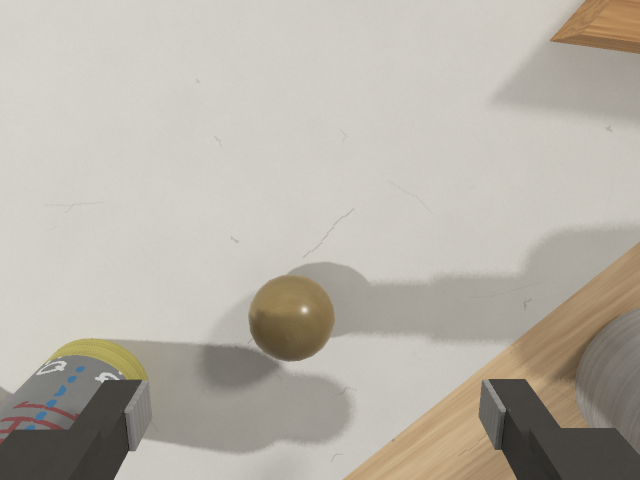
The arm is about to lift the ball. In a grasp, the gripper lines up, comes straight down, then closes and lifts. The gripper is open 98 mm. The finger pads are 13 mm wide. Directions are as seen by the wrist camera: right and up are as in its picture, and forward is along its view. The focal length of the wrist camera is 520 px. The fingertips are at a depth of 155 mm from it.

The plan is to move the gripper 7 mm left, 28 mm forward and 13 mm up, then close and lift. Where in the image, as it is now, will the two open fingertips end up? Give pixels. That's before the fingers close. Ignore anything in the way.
(158, 338) and (436, 337)

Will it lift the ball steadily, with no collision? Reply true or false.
false
